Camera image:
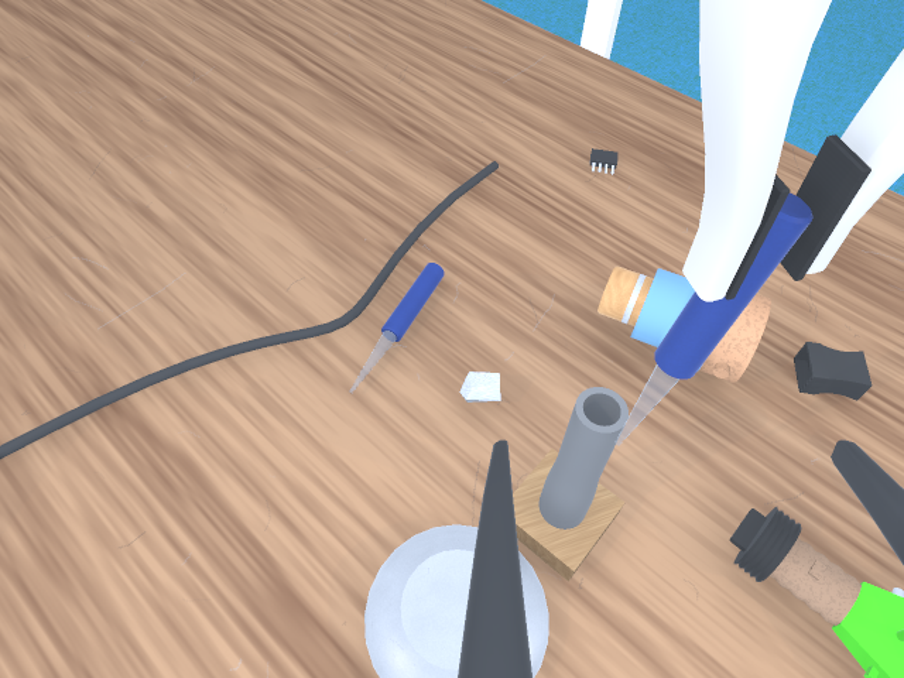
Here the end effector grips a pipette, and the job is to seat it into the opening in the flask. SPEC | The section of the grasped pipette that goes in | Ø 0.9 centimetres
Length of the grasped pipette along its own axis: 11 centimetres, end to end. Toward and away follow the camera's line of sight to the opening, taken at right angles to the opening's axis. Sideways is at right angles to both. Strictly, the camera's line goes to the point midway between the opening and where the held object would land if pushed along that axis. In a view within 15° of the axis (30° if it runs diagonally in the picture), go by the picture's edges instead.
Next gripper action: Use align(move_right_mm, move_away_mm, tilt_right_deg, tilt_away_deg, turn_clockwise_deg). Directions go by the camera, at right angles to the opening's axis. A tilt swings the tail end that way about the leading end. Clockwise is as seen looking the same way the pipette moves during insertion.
align(-10.2, 11.8, -6, -10, 0)
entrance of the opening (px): (601, 409)
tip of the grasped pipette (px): (617, 443)
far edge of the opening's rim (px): (608, 395)
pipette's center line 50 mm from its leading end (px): (678, 357)
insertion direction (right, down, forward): [-0.03, 0.60, 0.80]
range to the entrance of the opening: 25.5 cm
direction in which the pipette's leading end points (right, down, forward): [-0.21, 0.67, 0.71]
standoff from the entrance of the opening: 1.1 mm
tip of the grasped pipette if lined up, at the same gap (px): (602, 408)
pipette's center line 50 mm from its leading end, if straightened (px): (653, 368)
